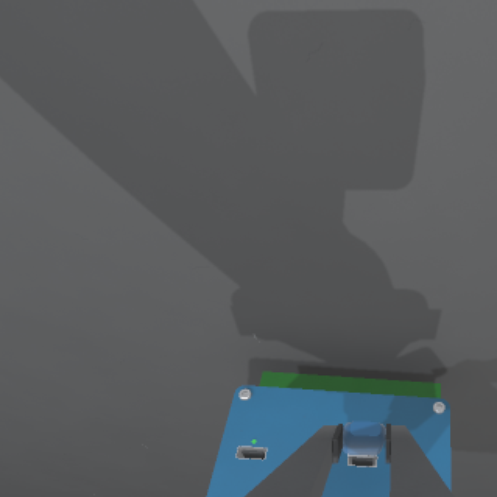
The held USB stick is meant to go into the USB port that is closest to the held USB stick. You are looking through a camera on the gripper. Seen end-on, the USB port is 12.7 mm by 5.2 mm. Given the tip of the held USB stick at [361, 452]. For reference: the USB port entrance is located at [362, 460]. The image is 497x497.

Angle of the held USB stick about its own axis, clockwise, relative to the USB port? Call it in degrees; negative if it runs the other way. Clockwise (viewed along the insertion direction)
-3

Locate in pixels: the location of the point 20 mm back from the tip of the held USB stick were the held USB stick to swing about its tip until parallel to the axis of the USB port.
[360, 433]

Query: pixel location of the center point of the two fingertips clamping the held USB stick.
[364, 434]

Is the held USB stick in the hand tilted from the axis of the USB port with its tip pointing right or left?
left

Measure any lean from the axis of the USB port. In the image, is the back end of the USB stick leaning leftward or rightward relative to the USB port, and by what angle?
Rightward, 3°

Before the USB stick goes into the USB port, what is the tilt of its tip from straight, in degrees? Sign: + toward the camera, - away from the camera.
-10°

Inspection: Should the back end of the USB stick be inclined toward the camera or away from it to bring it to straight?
The back end should be inclined 10° away from the camera.

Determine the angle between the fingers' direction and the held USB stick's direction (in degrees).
33

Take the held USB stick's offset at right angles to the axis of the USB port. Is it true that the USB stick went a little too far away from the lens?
Yes

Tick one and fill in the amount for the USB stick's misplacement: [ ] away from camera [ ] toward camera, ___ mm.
Away from camera, 1.1 mm

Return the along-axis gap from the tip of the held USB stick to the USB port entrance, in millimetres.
7.3

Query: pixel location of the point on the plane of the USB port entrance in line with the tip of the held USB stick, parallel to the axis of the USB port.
[361, 457]

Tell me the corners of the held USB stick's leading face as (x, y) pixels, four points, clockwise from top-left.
[347, 446], [374, 447], [374, 457], [347, 456]

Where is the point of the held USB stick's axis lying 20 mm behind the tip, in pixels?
[363, 442]

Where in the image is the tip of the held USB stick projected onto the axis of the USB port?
[362, 454]
